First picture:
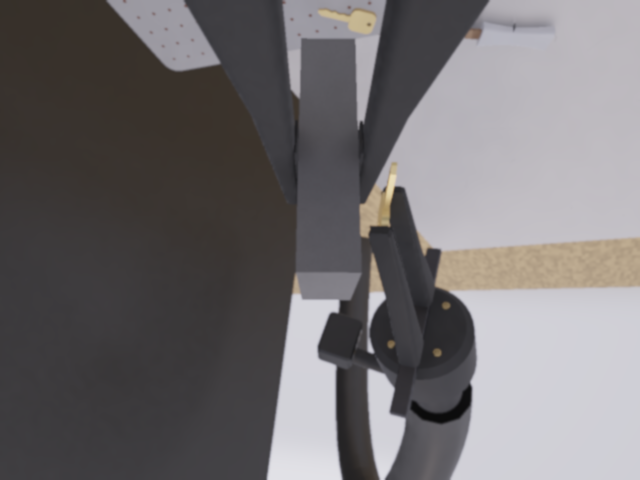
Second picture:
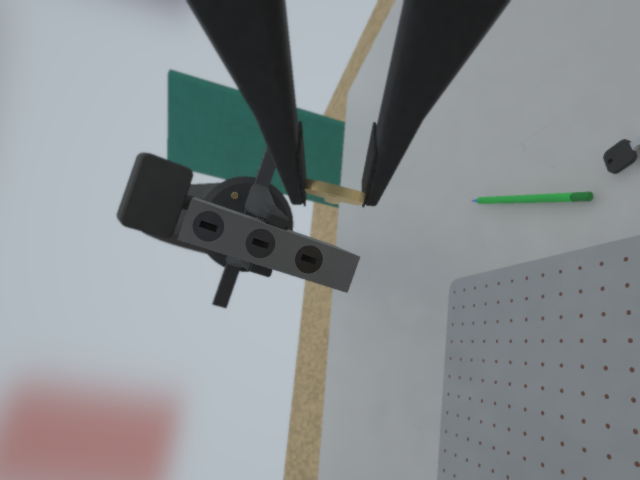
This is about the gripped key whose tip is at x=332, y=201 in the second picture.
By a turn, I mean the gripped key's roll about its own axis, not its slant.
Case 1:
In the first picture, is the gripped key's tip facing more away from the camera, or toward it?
toward

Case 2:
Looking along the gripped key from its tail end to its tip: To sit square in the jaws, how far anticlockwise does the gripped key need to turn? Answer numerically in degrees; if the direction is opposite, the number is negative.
13
